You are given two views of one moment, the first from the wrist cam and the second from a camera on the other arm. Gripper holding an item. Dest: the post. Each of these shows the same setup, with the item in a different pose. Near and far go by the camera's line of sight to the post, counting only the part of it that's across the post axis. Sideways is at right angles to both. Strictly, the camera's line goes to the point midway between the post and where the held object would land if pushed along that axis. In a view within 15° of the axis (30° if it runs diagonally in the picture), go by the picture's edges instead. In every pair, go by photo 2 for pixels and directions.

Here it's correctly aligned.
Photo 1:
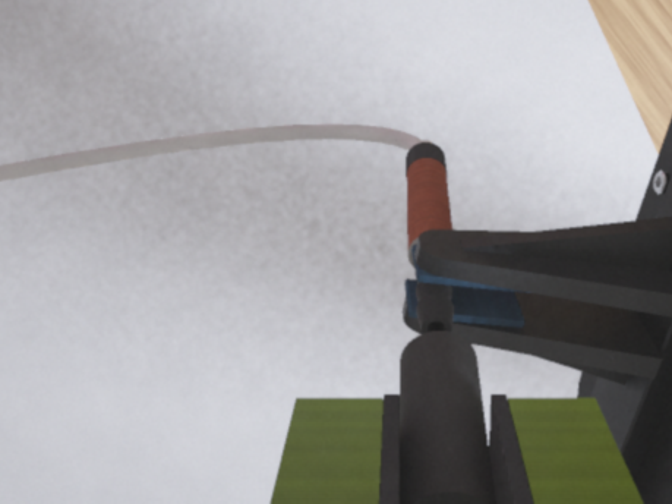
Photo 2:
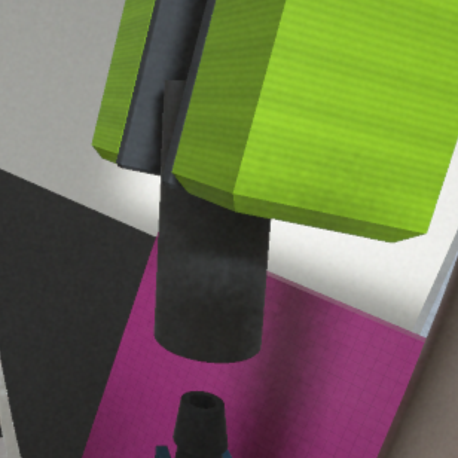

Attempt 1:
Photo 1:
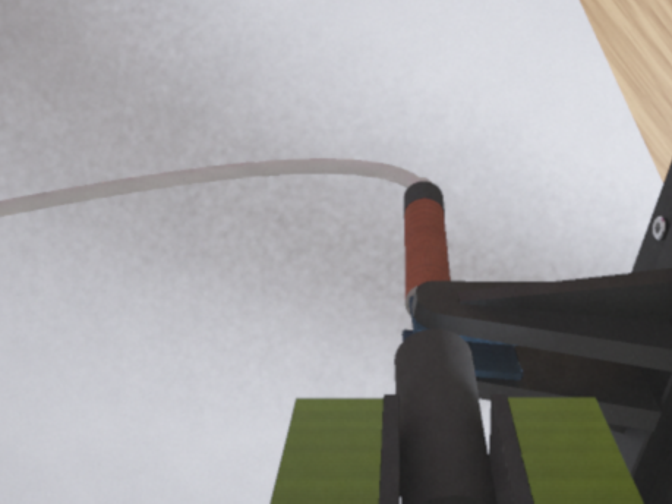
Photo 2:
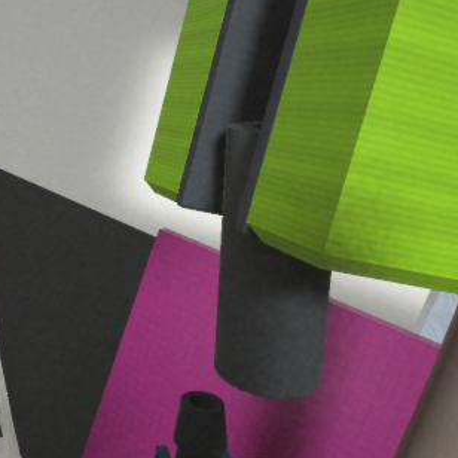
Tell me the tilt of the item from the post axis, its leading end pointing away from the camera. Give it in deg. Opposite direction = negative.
+3
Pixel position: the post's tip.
[202, 401]

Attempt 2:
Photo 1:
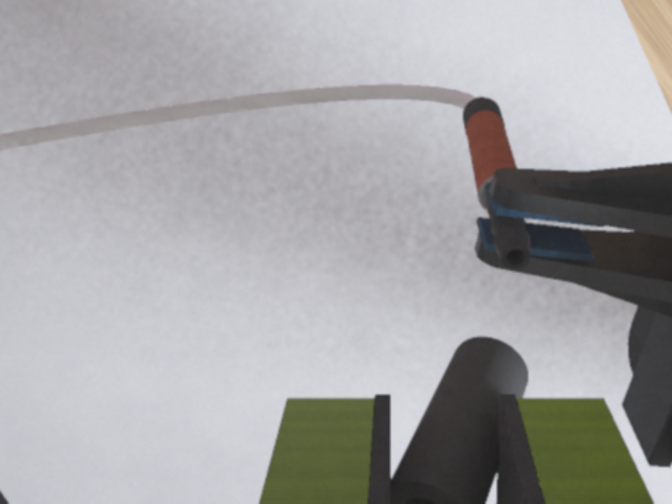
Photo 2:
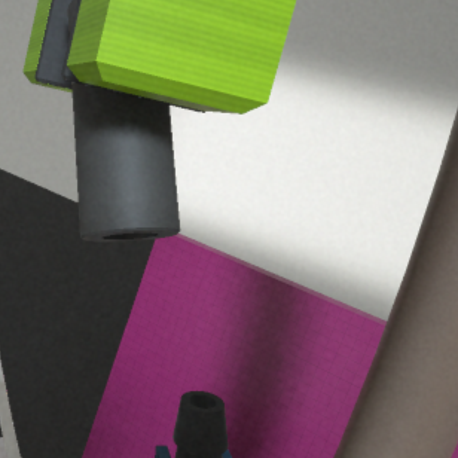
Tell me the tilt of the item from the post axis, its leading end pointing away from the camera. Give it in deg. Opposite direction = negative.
-20
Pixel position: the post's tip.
[202, 401]

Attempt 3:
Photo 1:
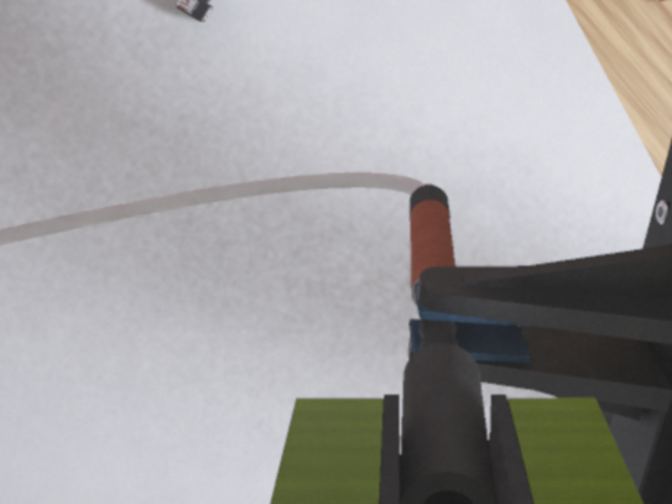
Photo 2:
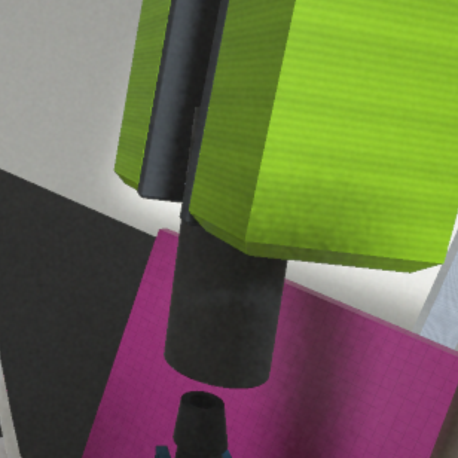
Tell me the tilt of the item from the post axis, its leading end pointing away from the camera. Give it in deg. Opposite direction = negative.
-3
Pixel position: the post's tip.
[202, 401]

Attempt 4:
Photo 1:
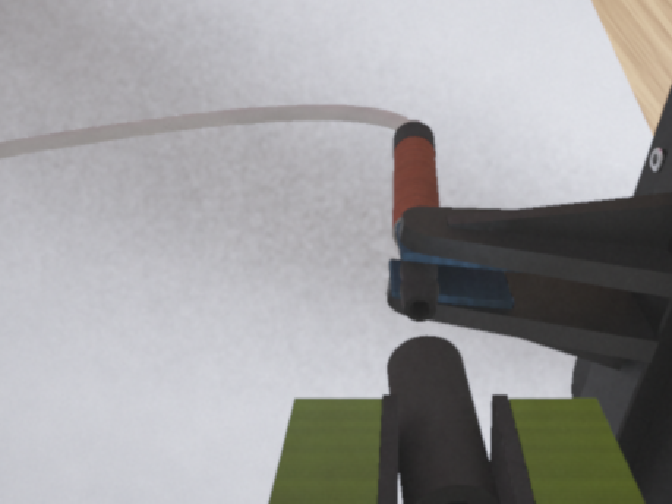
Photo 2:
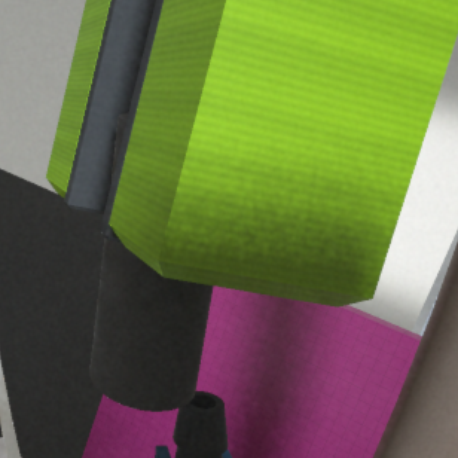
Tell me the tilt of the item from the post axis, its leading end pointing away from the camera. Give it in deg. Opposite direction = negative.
+3
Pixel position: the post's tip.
[202, 401]
